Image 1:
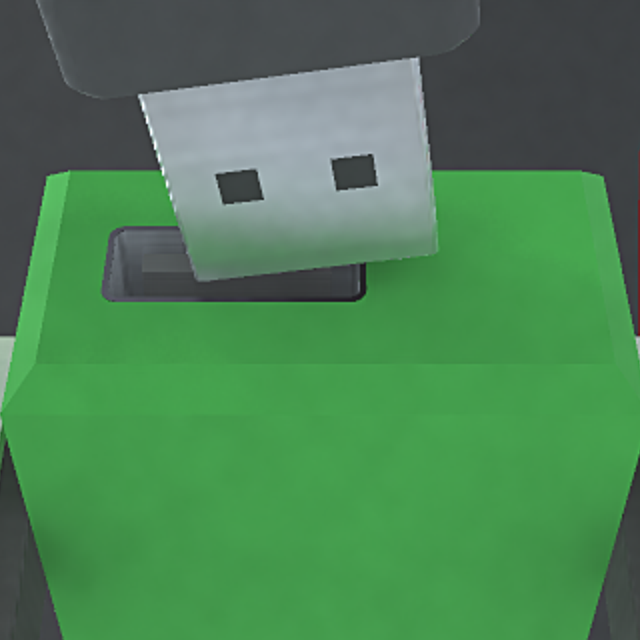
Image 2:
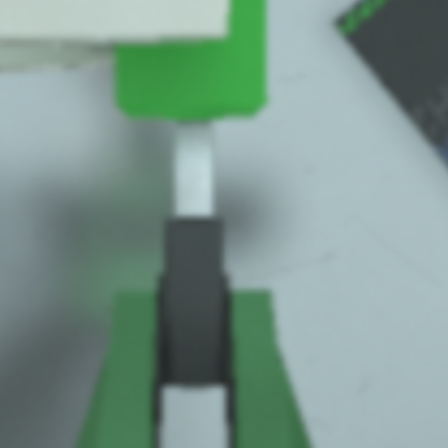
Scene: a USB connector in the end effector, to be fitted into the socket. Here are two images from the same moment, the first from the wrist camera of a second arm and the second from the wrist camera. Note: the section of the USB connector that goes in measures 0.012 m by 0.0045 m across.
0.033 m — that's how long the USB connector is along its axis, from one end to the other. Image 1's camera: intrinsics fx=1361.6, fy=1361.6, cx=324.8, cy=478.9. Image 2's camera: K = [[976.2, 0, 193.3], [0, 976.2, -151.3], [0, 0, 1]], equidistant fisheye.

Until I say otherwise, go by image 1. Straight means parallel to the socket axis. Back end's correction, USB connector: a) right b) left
a

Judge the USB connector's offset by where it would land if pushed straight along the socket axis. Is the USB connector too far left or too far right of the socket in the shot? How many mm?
Right, 4.1 mm

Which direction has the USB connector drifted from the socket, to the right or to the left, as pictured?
It has drifted to the right.

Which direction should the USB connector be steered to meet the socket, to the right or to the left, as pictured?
It should be steered to the left.
